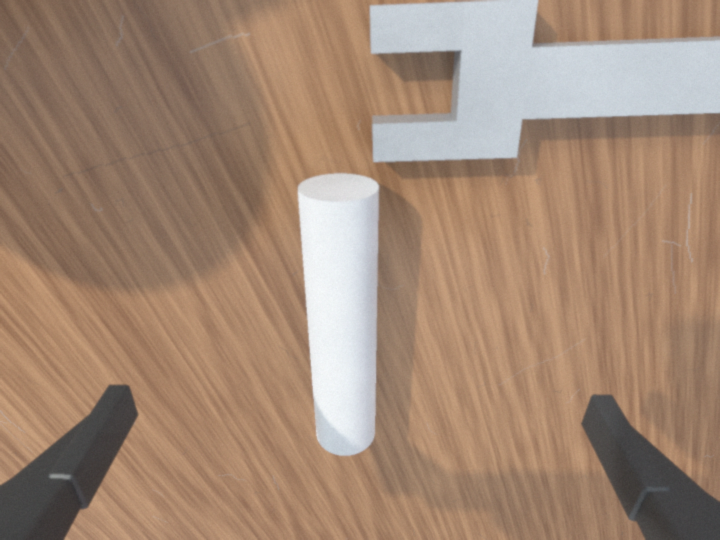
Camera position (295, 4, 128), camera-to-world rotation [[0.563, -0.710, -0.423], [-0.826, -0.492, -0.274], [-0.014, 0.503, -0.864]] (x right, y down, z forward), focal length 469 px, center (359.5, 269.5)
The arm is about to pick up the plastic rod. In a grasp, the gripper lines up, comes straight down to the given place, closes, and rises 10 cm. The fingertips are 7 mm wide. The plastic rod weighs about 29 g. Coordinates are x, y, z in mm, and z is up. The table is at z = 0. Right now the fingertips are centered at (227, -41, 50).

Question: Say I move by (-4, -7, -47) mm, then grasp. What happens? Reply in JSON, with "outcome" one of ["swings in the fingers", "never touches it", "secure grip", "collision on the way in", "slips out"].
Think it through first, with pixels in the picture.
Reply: Open fingertips: (211, 309) and (530, 315)
Their height above the table: 3 mm
Way in: clear.
The fingers overlap it by 18 mm from their tips.
Width at the pads: 20 mm
Once gripped, the pads press on it head-on.
Weight: about 29 g
Center of mass: (342, 328), 1 mm horizontally from the middle of where it's gripped
The pads can hold that.
Answer: {"outcome": "secure grip"}
